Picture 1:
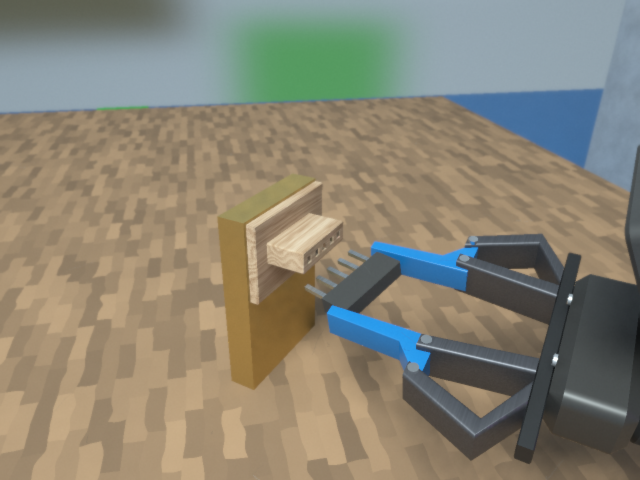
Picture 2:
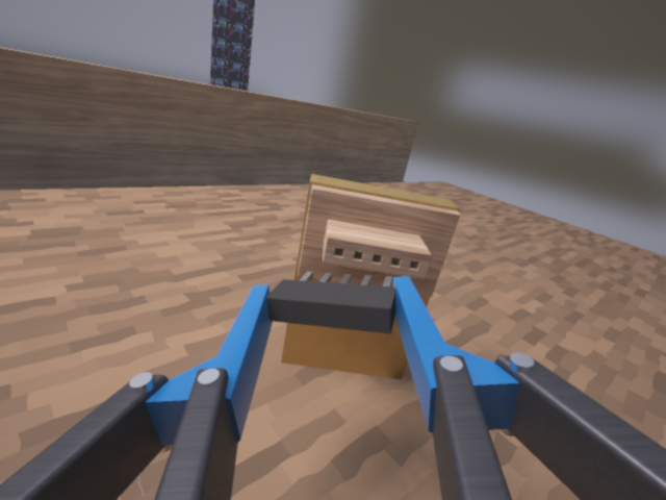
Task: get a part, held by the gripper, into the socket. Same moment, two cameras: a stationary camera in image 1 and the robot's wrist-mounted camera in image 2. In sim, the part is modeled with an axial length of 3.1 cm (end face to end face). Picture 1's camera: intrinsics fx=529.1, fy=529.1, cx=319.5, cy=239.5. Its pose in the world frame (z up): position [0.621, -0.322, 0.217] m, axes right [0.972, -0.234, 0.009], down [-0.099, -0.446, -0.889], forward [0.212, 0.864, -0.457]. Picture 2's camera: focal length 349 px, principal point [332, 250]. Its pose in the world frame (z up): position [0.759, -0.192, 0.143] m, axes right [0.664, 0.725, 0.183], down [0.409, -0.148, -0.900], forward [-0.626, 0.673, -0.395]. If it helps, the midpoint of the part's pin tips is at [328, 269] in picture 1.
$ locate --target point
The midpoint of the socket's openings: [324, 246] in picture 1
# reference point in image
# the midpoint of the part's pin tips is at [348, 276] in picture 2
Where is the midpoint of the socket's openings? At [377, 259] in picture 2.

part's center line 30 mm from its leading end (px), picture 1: [373, 291]
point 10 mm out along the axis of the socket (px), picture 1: [341, 250]
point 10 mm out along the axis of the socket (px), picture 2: [380, 270]
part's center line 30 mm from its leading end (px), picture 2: [326, 314]
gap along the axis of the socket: 9 mm
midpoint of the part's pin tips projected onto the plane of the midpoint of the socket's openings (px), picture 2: [347, 267]
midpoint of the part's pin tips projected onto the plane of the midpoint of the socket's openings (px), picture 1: [314, 265]
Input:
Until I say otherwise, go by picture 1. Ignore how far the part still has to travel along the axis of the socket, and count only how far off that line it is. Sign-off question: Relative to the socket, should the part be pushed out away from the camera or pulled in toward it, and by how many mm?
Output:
Out away from the camera, 7 mm
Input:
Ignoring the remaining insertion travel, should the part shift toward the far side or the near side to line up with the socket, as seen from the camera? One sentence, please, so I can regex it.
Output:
It should shift toward the far side.
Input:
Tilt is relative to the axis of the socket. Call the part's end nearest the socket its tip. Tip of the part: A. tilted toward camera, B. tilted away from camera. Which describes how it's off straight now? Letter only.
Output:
B
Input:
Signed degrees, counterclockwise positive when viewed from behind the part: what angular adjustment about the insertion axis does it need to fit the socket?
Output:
-14.3
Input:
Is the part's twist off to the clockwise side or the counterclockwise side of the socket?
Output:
counterclockwise
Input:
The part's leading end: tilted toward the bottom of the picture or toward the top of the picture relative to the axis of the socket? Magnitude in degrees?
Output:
up, 8.2 degrees
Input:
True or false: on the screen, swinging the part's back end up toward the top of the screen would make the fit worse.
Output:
False
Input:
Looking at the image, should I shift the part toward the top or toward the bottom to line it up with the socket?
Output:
Shift it toward the top of the image.
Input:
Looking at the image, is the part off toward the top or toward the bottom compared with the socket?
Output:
It's off toward the bottom of the image.
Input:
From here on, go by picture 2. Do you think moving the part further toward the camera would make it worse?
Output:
No
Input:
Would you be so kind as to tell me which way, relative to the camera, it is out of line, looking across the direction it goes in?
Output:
Away from the camera
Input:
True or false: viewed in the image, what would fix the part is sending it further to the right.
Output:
True
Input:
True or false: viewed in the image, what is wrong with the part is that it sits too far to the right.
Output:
False
